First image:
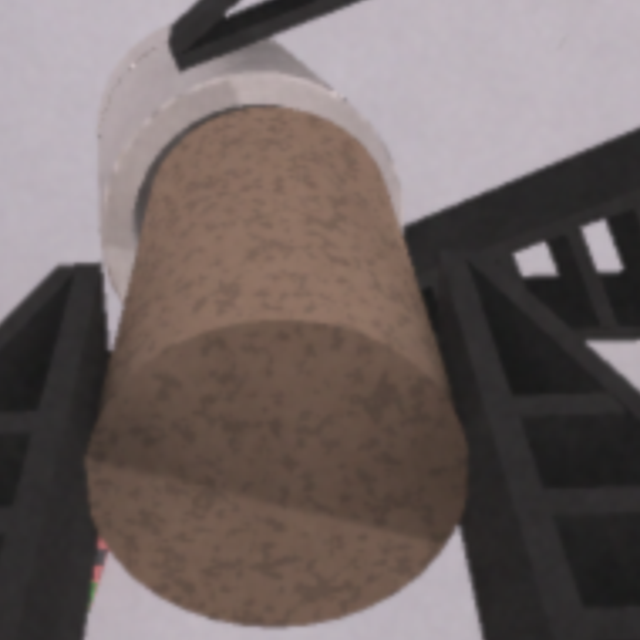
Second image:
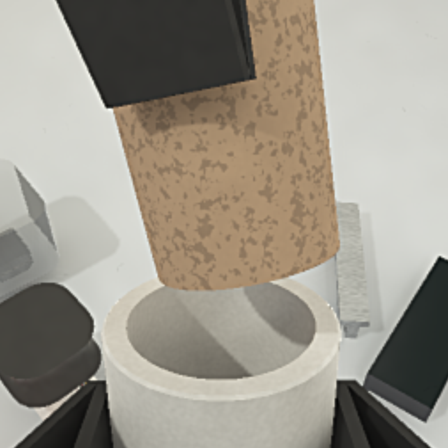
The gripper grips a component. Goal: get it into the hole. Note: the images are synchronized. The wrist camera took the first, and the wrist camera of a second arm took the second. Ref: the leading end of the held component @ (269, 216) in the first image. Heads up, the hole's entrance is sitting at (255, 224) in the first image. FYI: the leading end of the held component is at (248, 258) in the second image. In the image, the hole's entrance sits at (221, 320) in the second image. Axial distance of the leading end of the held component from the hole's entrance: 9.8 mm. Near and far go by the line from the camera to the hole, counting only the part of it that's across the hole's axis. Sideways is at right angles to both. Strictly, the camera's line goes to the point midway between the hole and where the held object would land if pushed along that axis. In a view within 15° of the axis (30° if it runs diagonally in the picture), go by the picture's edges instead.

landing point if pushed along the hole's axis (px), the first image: (255, 189)
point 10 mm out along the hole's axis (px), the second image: (220, 252)

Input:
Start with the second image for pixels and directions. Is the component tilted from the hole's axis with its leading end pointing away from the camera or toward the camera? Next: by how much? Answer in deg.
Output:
12° toward
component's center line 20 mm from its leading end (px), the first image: (273, 349)

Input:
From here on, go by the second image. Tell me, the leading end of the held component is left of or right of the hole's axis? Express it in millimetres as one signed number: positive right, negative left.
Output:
3.4
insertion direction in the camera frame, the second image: [0.00, 0.90, 0.44]
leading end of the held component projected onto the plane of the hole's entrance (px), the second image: (247, 325)
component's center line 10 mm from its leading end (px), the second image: (233, 179)

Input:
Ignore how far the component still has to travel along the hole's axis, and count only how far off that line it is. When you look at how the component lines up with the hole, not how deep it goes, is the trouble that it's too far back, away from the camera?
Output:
No

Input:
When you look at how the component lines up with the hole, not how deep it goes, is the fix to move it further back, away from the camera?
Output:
Yes
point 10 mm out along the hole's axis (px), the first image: (270, 255)

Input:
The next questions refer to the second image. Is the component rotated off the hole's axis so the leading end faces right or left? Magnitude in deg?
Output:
11° right
